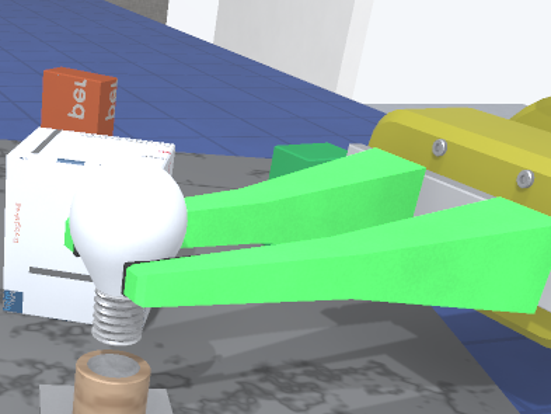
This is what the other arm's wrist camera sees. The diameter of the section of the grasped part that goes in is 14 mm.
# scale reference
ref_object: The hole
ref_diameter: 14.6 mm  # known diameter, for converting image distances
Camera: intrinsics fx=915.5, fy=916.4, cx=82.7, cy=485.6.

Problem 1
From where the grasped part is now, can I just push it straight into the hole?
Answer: Yes. It's lined up and straight, so guide it straight in.
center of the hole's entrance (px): (113, 365)
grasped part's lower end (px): (116, 335)
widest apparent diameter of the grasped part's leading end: 50 px
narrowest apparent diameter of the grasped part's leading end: 21 px
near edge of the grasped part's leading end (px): (115, 346)
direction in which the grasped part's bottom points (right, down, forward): [-0.07, 0.83, 0.56]
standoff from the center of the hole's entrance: 9.0 mm
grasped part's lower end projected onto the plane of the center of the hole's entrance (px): (113, 365)
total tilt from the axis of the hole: 0°
